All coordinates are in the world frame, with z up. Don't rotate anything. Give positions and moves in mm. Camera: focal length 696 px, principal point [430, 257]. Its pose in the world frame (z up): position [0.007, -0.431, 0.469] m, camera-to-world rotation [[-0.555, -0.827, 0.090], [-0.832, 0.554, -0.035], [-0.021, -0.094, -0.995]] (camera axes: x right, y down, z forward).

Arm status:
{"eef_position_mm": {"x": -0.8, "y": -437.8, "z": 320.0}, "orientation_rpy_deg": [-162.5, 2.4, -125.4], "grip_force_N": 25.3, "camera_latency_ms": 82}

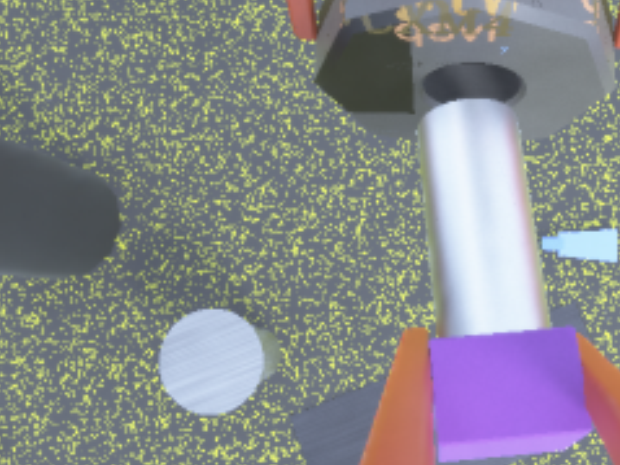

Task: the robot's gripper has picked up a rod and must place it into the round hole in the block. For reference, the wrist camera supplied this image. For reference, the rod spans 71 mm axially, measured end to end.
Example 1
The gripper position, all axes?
{"x": -0.8, "y": -437.8, "z": 320.0}
